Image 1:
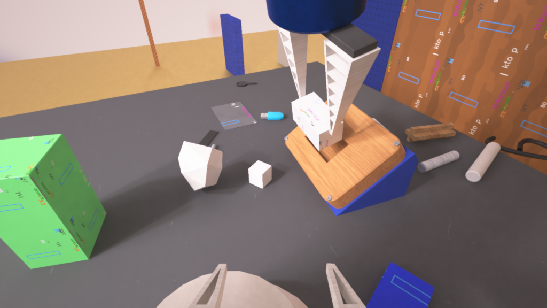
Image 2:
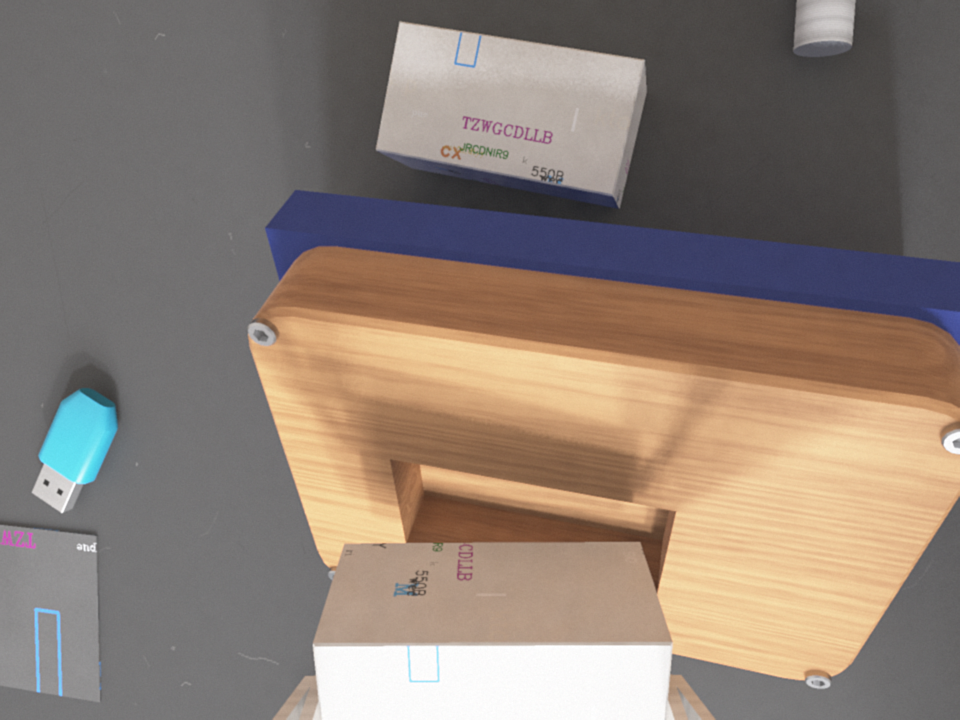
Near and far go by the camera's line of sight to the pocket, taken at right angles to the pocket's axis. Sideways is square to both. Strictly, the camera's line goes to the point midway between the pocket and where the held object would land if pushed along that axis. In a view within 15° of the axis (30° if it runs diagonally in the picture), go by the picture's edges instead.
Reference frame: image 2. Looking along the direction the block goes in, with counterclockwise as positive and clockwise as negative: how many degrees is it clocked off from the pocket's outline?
2°
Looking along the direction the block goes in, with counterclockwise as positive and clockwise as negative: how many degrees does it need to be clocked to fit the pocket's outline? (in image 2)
-2°
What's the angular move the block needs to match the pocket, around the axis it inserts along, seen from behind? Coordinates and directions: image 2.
2 degrees clockwise
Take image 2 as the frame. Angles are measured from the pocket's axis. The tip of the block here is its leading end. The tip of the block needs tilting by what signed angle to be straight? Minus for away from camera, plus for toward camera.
+26°
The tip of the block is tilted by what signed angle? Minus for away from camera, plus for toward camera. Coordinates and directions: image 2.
-26°
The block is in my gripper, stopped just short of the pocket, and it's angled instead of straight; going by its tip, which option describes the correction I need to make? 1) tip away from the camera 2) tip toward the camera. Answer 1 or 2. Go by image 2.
2
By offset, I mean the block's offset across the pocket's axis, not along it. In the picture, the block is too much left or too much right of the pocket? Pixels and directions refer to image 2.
Too much left
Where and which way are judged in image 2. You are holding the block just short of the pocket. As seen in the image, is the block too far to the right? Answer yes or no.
No
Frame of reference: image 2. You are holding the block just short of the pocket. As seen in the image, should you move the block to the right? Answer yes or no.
Yes
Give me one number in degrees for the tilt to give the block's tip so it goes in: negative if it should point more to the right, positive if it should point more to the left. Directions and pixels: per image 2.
-10°
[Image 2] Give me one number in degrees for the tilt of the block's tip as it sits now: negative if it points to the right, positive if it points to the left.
+10°
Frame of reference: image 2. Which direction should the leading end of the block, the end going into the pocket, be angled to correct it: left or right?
right
